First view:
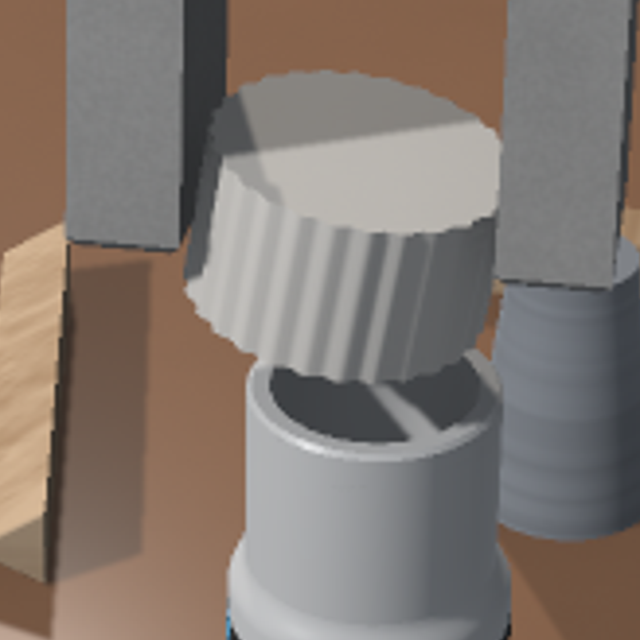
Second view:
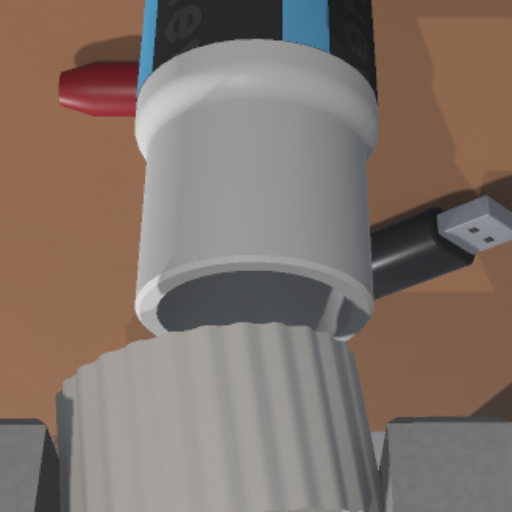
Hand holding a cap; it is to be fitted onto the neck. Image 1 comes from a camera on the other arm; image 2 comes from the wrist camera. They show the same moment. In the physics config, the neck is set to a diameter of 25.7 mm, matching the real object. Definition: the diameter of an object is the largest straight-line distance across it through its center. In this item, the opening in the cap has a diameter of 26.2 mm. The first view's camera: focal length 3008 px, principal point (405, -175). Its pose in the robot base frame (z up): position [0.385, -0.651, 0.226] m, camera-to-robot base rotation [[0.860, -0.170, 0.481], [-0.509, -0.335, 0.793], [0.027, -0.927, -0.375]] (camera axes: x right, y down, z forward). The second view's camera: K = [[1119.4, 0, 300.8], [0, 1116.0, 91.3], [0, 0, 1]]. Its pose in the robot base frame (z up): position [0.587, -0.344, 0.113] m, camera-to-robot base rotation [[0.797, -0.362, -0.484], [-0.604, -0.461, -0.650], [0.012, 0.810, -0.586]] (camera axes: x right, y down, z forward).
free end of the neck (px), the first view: (375, 383)
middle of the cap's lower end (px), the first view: (334, 293)
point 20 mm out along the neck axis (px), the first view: (379, 208)
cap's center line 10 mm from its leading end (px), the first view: (351, 208)
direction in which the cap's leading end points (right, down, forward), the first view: [-0.18, 0.90, 0.40]
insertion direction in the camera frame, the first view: [-0.03, 0.93, 0.37]
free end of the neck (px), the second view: (254, 314)
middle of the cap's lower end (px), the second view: (208, 386)
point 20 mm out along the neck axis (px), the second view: (252, 505)
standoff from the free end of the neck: 9 mm
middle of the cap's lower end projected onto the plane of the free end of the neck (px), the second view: (211, 306)
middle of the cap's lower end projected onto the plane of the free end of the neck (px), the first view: (333, 368)
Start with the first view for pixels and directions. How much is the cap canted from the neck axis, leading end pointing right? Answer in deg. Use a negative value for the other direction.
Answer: -9
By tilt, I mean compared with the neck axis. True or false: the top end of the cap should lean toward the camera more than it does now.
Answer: False
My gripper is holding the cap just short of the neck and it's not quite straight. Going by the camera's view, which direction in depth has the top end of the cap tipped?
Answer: Toward the camera
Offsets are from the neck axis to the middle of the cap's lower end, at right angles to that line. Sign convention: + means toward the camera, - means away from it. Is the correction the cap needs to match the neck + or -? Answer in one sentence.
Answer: The correction is +.
